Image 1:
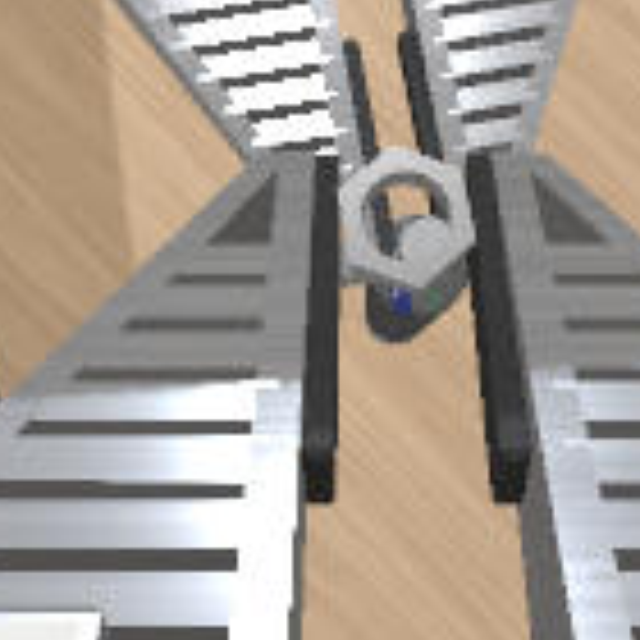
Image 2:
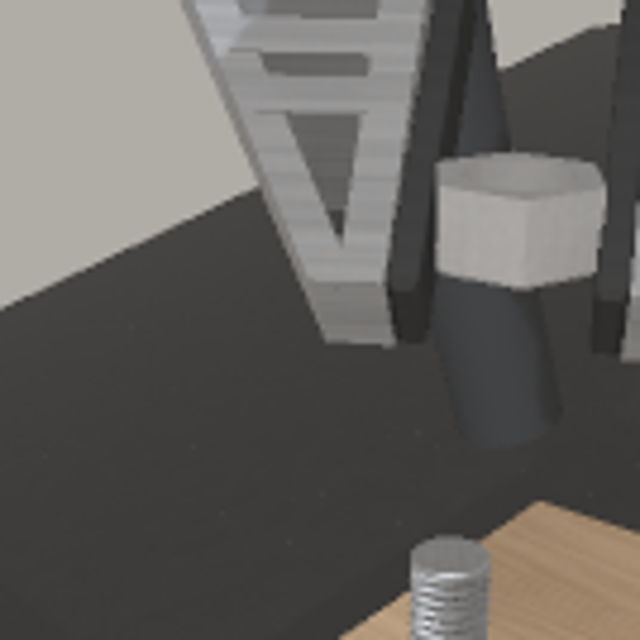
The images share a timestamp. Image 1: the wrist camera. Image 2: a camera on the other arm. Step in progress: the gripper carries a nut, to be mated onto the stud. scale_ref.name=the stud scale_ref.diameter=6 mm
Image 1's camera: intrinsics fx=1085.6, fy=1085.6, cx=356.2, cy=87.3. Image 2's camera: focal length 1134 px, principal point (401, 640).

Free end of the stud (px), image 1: (429, 245)
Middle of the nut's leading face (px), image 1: (404, 227)
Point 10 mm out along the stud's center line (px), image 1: (436, 231)
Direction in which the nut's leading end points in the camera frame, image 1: [0.02, 0.30, 0.95]
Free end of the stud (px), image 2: (450, 555)
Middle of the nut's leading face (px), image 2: (513, 260)
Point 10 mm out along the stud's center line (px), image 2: (454, 425)
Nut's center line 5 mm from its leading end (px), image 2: (519, 176)
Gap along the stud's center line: 21 mm
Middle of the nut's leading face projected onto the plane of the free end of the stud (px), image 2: (497, 551)
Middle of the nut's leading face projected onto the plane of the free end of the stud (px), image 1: (395, 256)
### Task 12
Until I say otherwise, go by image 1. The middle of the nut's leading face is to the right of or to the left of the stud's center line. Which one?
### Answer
Left
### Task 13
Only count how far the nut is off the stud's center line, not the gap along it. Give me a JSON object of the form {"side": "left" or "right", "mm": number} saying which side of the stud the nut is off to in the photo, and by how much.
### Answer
{"side": "left", "mm": 3}
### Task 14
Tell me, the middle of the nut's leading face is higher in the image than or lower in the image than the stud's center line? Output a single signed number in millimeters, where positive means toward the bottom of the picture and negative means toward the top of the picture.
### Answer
1
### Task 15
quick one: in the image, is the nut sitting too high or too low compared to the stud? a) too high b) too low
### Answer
b
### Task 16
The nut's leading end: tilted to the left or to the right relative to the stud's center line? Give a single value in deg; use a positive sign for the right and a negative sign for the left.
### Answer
1
